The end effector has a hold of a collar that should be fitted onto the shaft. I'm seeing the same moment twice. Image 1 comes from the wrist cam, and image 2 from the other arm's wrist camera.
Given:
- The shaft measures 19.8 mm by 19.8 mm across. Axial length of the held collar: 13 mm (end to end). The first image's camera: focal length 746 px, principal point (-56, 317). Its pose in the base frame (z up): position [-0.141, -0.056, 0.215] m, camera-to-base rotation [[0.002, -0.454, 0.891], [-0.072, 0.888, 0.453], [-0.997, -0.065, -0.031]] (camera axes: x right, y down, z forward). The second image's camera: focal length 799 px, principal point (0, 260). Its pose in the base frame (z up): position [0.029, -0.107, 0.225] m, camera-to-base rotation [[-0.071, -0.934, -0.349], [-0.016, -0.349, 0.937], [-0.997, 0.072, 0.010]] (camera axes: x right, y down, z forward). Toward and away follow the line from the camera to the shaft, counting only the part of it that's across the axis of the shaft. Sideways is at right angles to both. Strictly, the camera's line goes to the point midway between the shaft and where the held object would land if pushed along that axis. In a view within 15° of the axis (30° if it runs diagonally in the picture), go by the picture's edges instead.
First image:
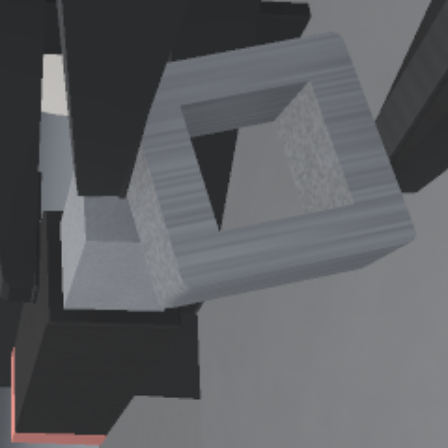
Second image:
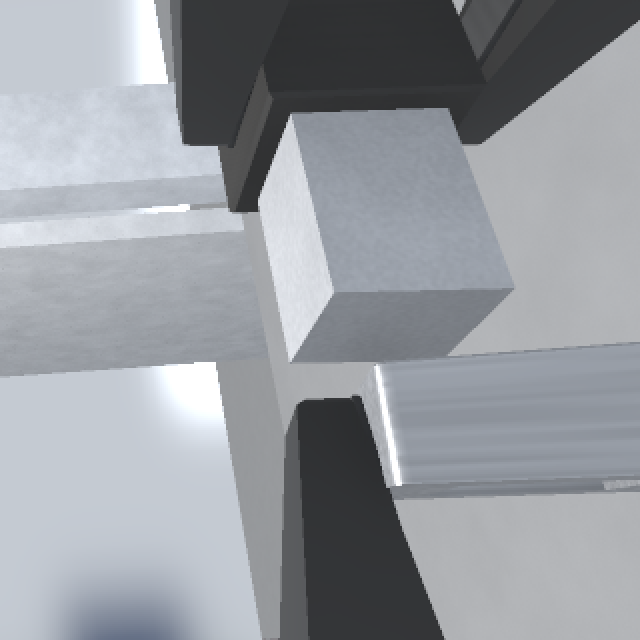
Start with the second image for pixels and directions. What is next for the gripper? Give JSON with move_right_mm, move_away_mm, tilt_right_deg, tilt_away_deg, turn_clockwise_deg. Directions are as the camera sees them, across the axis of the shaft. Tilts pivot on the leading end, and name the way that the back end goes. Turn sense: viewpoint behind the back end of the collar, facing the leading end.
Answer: {"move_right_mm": -10.7, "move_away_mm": -8.7, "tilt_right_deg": 5, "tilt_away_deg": -10, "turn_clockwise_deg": 14}
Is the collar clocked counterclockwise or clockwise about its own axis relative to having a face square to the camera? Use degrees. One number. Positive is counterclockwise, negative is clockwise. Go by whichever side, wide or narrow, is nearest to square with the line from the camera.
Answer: -16
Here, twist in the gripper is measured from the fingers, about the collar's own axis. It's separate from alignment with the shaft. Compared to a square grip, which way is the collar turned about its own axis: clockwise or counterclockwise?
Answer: Counterclockwise
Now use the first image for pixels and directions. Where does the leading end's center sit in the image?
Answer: (233, 188)
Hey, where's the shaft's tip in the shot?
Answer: (140, 192)
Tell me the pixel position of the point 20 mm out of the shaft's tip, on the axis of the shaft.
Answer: (172, 115)
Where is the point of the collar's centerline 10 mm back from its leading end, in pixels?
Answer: (258, 161)
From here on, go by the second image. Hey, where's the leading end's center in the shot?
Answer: (511, 379)
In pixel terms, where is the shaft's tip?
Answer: (392, 329)
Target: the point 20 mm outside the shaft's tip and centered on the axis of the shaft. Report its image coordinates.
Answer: (437, 494)
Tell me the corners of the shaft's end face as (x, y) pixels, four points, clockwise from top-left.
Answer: (333, 292), (515, 288), (441, 360), (289, 363)
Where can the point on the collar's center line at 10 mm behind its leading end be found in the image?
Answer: (531, 464)
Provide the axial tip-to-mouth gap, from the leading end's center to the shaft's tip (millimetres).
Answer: 6 mm
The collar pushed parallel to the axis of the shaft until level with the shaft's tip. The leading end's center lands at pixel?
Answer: (496, 336)
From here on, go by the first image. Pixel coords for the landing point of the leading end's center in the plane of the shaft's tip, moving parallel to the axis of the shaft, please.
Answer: (221, 207)
